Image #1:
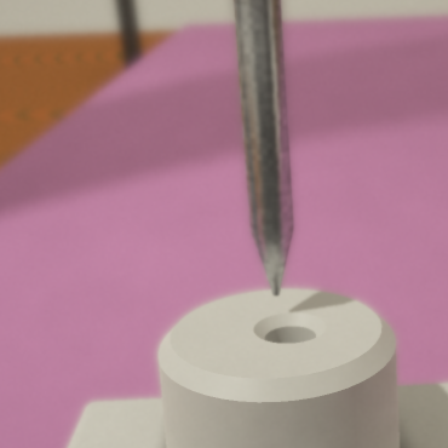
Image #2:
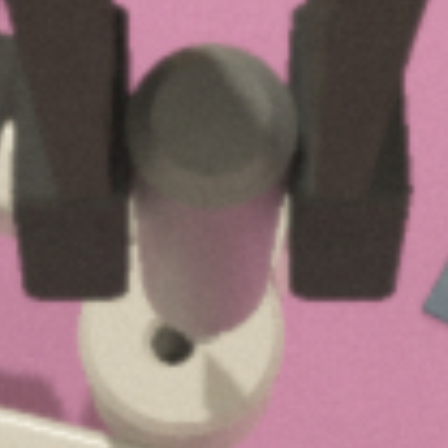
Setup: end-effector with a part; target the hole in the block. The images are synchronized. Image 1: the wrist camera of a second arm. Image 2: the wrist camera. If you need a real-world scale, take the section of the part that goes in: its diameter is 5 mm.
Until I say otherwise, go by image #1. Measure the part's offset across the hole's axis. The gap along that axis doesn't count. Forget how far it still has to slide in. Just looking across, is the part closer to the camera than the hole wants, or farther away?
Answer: farther away
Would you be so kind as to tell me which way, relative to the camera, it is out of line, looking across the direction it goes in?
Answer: Away from the camera
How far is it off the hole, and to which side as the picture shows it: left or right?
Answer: 1 mm to the left
